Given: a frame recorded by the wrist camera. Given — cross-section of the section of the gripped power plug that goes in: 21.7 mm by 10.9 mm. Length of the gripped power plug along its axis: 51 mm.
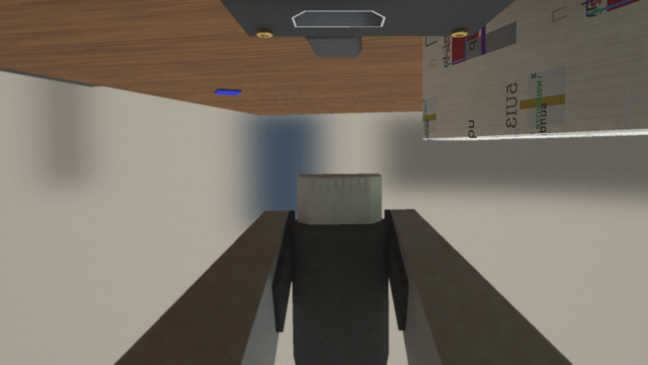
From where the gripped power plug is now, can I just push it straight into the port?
Yes. It's lined up and straight, so slide it straight in.
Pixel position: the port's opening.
(338, 19)
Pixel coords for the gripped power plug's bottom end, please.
(339, 175)
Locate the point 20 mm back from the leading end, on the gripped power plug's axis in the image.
(340, 252)
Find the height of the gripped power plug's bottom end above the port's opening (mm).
39.4
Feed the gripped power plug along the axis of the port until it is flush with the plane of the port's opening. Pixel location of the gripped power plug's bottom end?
(338, 19)
